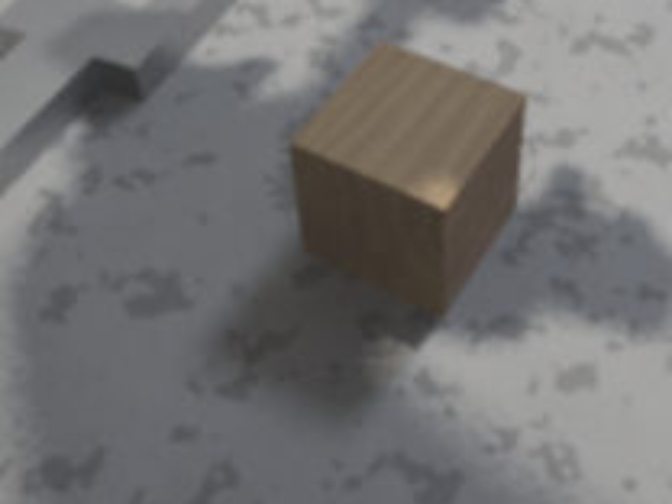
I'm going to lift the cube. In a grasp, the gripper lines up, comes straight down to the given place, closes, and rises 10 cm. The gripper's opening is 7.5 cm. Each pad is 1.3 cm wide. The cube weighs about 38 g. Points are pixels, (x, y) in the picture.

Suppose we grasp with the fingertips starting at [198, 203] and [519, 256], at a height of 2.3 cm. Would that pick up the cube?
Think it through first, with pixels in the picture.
Way in: clear.
The fingers overlap it by 1.7 cm from their tips.
They meet a corner or a slope.
That's too steep for friction to hold.
Answer: No.
